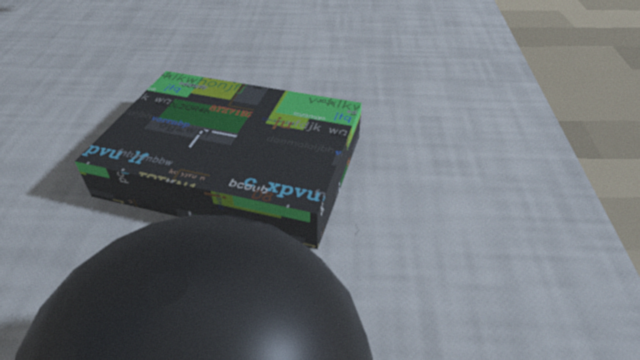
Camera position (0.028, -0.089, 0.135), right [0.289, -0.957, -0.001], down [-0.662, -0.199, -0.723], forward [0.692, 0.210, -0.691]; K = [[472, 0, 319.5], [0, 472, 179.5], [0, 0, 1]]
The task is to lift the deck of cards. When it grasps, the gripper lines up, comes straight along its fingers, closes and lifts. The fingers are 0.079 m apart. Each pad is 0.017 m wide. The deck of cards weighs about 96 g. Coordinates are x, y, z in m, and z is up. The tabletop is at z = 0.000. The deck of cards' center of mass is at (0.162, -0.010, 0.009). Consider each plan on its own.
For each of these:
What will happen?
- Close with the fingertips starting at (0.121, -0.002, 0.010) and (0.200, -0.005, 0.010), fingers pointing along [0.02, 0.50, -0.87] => It's held firmly, and lifts cleanly.
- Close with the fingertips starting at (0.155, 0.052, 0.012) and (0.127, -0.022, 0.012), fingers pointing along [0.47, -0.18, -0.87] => A finger hits the deck of cards on the way in.
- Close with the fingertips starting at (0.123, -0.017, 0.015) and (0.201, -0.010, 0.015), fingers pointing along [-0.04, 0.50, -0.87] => It's held firmly, and lifts cleanly.
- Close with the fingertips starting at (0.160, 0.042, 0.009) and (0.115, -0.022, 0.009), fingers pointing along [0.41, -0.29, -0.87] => It slips out as the fingers close.
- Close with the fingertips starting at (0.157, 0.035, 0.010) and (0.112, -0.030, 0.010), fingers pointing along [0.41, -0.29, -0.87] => A finger hits the deck of cards on the way in.
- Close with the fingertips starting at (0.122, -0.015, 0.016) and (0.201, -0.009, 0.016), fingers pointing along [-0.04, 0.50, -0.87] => It's held firmly, and lifts cleanly.
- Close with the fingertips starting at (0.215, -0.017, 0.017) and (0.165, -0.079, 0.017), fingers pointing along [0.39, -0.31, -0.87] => It slips out as the fingers close.
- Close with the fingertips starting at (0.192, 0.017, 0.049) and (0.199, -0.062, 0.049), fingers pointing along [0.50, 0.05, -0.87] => The fingers miss it, and close on air.
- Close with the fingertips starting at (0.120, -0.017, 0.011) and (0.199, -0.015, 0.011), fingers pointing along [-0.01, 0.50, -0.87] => It's held firmly, and lifts cleanly.
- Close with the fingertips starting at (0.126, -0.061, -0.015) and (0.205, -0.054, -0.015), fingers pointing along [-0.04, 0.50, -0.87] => A finger hits the table on the way in.
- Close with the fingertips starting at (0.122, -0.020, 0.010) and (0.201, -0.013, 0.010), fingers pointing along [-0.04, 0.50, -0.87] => It's held firmly, and lifts cleanly.
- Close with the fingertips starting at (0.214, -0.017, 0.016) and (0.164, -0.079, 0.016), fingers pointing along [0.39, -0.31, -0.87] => It slips out as the fingers close.
